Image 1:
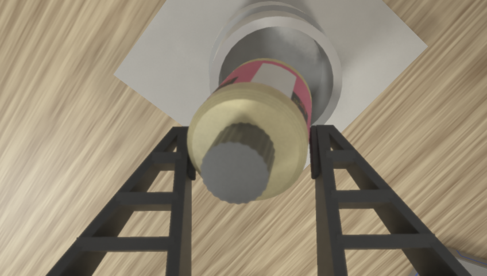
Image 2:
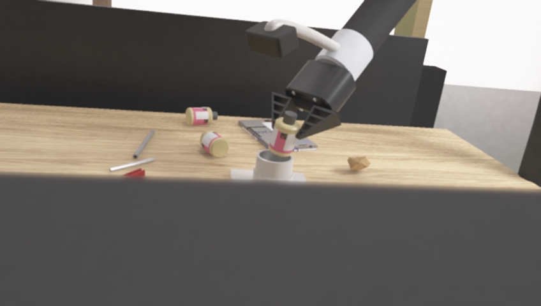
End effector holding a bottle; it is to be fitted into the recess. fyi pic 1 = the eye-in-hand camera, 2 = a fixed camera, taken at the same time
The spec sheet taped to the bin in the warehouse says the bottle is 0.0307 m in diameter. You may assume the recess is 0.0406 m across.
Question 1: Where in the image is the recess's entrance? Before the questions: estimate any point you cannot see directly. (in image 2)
(275, 156)

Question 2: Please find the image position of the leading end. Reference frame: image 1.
(266, 101)

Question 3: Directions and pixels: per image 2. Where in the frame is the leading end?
(279, 151)

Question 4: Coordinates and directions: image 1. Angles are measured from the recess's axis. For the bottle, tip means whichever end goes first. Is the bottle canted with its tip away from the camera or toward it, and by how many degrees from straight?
Tip away from the camera, 3°

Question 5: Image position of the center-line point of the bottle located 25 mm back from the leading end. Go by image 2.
(285, 133)

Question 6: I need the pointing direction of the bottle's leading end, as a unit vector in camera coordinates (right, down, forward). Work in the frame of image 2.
[-0.24, 0.85, 0.46]

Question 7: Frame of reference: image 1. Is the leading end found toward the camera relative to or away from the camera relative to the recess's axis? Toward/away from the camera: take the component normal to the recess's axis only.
away

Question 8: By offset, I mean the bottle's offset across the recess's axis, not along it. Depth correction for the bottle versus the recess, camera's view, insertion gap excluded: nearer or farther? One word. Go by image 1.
nearer

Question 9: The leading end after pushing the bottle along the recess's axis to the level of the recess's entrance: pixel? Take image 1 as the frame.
(265, 96)

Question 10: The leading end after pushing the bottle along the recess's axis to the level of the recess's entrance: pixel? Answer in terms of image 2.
(279, 156)

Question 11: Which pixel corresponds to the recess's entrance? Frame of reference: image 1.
(275, 85)

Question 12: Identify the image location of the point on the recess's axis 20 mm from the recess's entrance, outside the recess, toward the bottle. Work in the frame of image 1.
(280, 103)

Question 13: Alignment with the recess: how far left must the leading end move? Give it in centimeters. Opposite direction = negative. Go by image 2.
0.52

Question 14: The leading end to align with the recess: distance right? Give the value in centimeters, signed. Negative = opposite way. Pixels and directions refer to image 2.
-0.52
